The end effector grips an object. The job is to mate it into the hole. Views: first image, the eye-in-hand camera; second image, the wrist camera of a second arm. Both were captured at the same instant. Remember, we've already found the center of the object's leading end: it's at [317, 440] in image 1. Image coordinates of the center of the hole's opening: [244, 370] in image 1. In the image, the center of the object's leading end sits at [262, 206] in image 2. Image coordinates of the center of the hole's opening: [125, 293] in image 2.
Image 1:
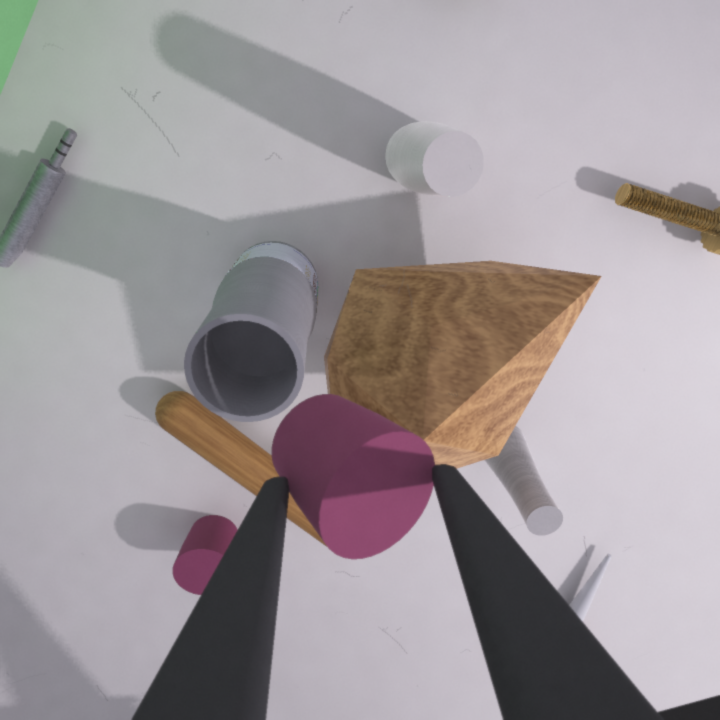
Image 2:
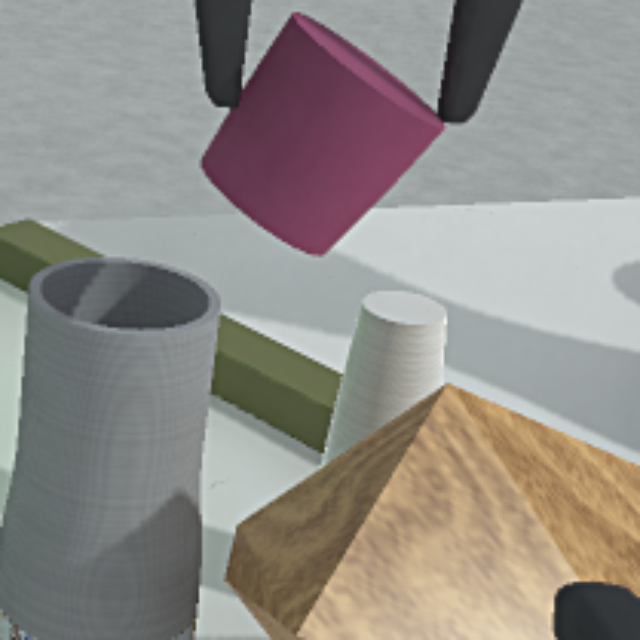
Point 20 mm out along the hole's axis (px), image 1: [230, 409]
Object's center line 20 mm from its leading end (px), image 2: [350, 93]

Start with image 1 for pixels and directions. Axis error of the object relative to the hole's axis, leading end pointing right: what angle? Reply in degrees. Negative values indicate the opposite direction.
-29
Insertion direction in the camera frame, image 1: [-0.06, -0.39, 0.92]
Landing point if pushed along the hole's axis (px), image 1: [318, 400]
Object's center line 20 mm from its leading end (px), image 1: [368, 485]
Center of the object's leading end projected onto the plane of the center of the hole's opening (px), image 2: [247, 328]

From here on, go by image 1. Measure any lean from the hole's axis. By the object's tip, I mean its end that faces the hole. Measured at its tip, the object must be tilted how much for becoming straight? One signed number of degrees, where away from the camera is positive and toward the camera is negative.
-8°

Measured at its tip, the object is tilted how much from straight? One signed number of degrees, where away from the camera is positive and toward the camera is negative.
+8°

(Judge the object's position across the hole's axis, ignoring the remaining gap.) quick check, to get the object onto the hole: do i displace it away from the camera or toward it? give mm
toward the camera, 4.8 mm

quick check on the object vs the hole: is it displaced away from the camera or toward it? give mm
away from the camera, 4.8 mm

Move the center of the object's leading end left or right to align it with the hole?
Left

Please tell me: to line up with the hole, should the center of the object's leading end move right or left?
Left
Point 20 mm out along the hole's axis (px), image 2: [137, 167]

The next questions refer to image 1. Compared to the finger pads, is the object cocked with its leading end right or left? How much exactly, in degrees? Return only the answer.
Left, 30°

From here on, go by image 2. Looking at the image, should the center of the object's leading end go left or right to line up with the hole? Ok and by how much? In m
Left, 0.0184 m

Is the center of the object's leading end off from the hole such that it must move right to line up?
No

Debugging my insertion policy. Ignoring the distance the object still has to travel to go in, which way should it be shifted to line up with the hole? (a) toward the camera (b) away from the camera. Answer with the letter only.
b

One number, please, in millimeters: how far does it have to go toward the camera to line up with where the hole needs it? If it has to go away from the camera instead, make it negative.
-7.4 mm
